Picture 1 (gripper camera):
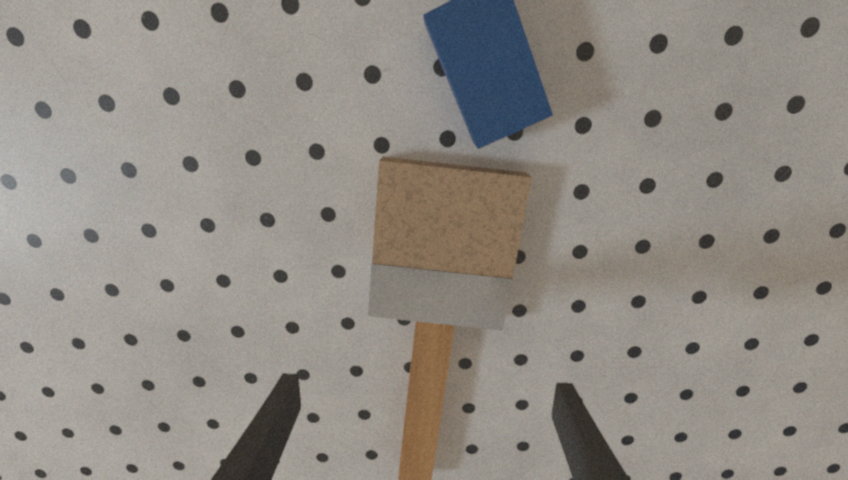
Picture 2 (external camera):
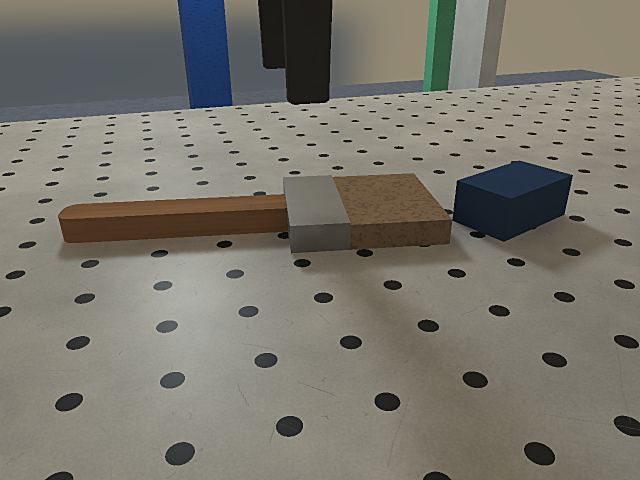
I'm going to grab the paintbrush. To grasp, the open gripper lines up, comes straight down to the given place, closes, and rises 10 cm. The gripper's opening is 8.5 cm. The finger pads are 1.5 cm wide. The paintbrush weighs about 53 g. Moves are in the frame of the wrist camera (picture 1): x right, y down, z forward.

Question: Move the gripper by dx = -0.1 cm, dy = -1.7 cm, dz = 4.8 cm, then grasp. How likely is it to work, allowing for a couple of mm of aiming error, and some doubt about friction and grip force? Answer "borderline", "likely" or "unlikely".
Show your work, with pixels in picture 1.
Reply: Open fingertips: (328, 313) and (517, 319)
Their height above the table: 1.5 cm
Way in: clear.
Between the pads: nothing. They close 0.2 cm short of it.
Answer: unlikely

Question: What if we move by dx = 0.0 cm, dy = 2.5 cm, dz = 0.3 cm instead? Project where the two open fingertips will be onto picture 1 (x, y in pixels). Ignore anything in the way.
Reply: (303, 460) and (552, 469)

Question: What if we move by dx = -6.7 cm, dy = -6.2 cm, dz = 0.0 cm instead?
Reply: (100, 204) and (352, 211)

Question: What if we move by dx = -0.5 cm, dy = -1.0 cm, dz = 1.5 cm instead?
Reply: (298, 349) and (527, 356)

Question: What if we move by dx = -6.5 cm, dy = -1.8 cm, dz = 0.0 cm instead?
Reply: (106, 335) and (358, 344)
